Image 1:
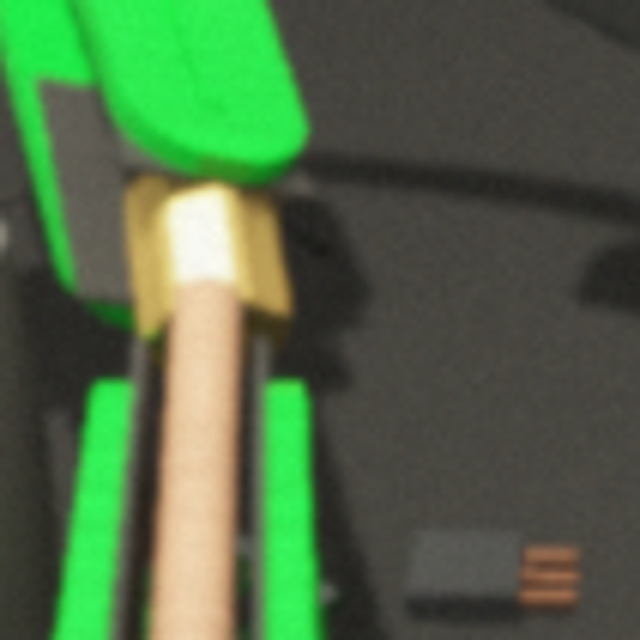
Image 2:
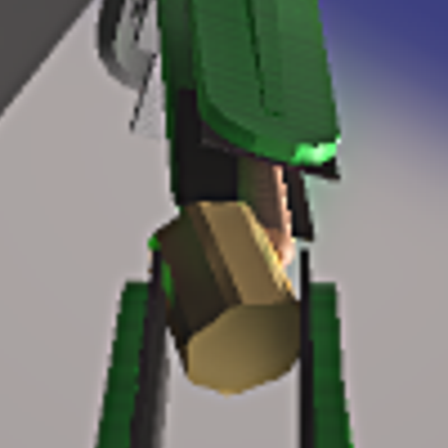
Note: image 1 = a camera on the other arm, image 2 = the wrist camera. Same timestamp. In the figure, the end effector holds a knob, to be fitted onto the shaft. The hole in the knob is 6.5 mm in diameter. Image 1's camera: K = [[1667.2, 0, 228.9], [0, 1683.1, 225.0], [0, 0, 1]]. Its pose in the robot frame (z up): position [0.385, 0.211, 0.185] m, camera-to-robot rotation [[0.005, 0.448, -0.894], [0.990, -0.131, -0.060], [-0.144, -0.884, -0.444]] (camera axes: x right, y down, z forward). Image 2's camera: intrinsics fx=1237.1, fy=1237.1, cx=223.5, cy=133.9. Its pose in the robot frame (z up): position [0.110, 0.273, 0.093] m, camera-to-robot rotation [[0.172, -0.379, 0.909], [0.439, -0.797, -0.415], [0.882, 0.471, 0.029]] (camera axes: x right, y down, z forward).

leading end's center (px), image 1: [217, 339]
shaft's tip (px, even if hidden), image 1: [208, 288]
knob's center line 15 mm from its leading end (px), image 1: [200, 212]
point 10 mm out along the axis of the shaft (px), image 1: [211, 222]
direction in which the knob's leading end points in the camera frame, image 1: [0.12, 0.84, -0.53]
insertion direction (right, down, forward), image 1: [-0.02, 0.62, -0.78]
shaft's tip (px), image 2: [270, 257]
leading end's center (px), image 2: [204, 245]
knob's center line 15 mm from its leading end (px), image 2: [242, 333]
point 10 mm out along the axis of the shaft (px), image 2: [276, 300]
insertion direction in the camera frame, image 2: [-0.03, -0.42, 0.91]
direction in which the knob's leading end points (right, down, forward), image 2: [-0.29, -0.60, 0.74]
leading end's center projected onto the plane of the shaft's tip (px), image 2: [204, 234]
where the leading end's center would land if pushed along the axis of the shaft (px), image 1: [216, 358]
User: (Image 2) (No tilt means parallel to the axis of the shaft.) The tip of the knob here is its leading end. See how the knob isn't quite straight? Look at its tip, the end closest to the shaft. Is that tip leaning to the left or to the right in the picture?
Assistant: Left
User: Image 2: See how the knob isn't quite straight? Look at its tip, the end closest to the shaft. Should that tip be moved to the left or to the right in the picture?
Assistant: Right
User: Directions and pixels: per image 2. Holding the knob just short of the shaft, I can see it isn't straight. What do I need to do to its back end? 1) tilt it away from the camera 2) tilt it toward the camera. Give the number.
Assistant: 2
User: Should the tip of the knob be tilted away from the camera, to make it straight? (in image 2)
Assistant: Yes
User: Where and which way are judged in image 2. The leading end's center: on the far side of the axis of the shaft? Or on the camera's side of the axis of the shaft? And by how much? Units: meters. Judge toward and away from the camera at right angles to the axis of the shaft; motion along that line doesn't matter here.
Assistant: camera's side, 0.0041 m
